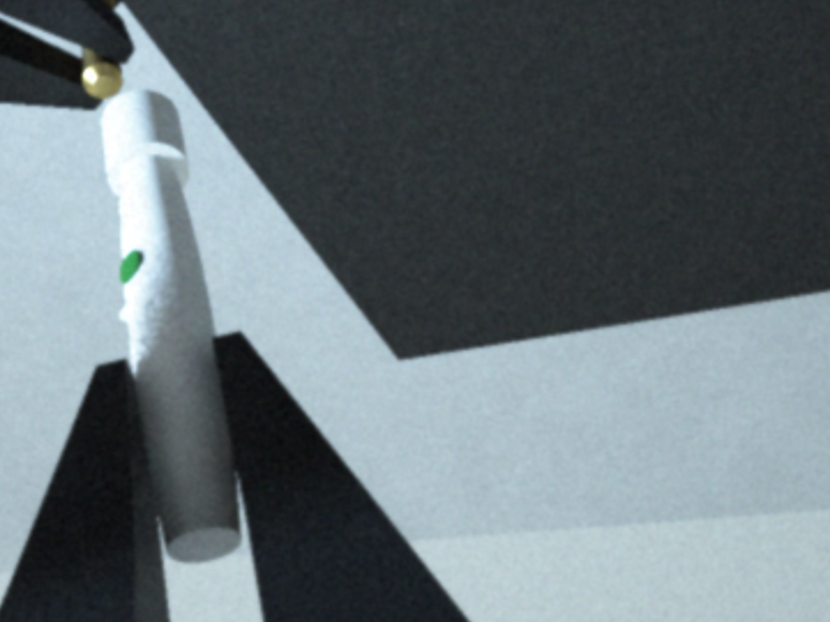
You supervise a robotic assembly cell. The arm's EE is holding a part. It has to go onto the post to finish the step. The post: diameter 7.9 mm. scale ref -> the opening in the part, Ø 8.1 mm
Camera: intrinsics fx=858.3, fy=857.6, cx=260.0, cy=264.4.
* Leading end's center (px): (141, 120)
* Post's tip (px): (103, 85)
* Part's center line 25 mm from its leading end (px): (153, 204)
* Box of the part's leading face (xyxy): [103, 89, 178, 149]
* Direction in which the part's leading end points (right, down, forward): [-0.18, -0.73, 0.66]
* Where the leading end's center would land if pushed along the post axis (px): (140, 112)
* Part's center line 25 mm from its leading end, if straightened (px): (151, 188)

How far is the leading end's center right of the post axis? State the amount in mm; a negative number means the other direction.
6.6

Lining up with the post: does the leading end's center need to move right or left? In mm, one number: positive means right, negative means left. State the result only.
-6.6

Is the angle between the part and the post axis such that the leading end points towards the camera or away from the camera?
Towards

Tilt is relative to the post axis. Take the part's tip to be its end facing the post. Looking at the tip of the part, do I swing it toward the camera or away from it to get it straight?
Away

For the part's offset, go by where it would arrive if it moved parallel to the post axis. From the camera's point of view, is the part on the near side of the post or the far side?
The far side.

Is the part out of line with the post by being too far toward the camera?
No
